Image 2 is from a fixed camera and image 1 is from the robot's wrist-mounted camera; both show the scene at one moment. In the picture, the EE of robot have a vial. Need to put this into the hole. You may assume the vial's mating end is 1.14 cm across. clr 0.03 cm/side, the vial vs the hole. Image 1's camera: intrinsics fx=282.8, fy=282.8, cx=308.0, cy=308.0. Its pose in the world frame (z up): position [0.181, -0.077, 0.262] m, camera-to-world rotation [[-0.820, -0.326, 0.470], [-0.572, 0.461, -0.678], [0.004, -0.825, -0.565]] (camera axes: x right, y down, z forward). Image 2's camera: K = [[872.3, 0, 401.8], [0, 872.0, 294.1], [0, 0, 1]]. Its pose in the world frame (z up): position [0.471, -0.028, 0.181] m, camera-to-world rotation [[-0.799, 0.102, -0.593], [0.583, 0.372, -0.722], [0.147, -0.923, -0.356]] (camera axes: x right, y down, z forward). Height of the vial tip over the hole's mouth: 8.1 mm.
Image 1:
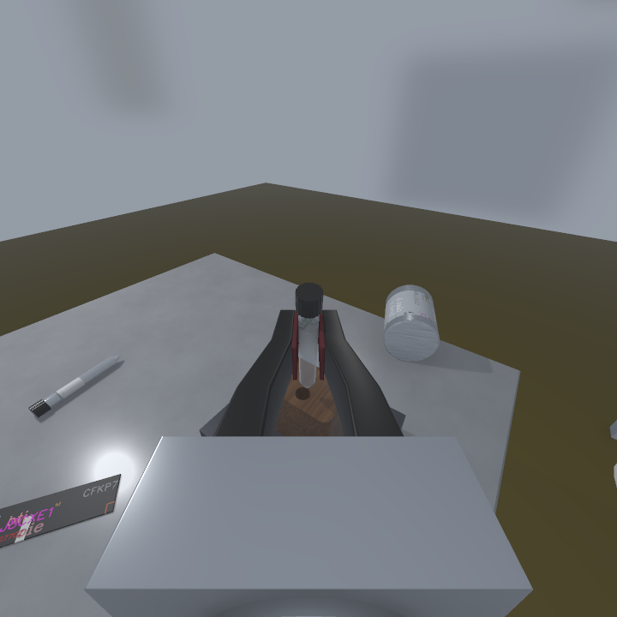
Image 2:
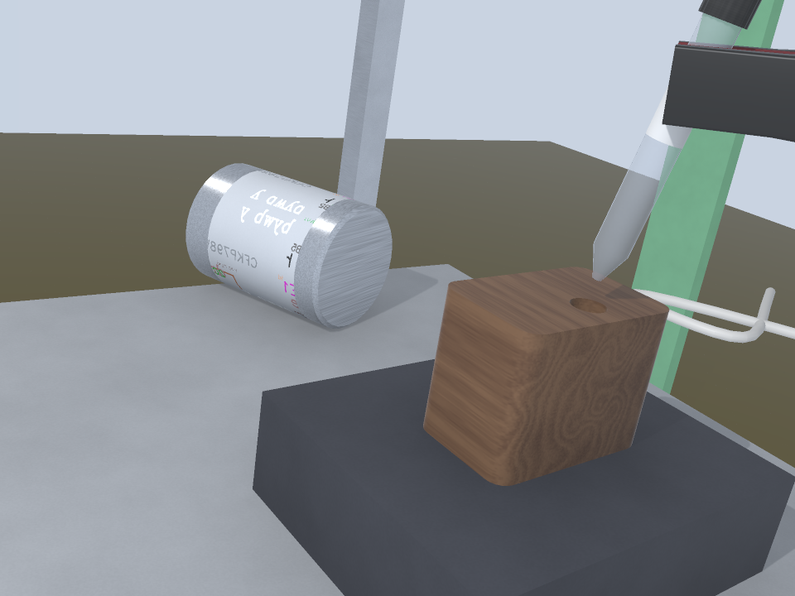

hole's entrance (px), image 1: (302, 393)
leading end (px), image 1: (307, 386)
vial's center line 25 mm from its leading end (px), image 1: (307, 368)
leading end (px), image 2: (596, 278)
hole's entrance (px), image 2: (588, 305)
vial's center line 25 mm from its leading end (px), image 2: (631, 207)
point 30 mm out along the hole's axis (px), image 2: (610, 213)
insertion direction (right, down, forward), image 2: [-0.15, 0.92, 0.36]
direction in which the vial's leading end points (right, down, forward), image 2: [-0.33, 0.86, 0.39]
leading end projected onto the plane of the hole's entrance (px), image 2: (591, 302)
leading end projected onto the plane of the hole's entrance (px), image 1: (307, 393)
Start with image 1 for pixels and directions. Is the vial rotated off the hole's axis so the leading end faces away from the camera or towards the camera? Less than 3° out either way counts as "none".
away
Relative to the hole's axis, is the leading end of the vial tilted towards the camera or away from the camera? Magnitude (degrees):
11.5° away
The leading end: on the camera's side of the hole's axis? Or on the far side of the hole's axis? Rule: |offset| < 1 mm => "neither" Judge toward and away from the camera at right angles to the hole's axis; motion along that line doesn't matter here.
neither
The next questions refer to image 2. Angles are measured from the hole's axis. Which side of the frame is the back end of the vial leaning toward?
Right
